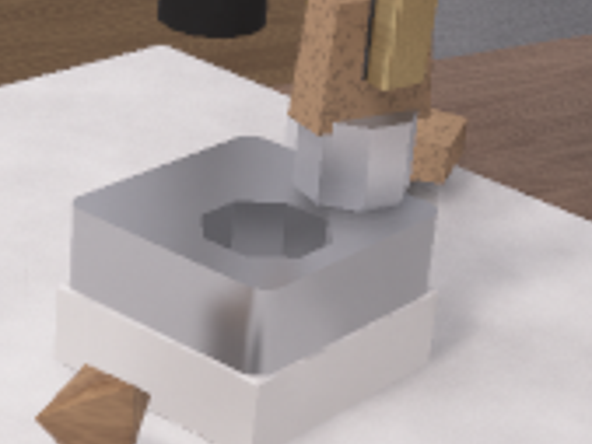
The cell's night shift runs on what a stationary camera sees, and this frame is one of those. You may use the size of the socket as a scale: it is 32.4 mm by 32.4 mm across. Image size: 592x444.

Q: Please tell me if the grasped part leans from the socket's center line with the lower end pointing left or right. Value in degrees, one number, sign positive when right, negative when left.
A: 0.1
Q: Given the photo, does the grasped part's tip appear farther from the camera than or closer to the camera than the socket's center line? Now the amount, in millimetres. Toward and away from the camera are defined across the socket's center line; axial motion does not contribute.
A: 27.5 mm farther
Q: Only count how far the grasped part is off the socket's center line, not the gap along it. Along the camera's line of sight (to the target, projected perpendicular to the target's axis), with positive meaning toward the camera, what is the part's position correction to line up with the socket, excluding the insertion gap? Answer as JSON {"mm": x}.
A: {"mm": 27.5}
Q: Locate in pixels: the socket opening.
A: [266, 228]
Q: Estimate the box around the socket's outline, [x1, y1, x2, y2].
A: [201, 201, 332, 257]
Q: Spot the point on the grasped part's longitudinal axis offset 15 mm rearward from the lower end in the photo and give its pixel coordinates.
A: [356, 135]
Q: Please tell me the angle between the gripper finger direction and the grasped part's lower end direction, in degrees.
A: 0.5
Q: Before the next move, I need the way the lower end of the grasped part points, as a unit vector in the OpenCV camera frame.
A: [-0.06, 0.89, 0.46]
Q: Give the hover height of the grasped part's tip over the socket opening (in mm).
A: 1.5
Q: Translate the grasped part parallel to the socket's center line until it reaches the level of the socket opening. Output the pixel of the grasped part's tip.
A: [350, 193]
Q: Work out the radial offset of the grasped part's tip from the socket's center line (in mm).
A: 34.2
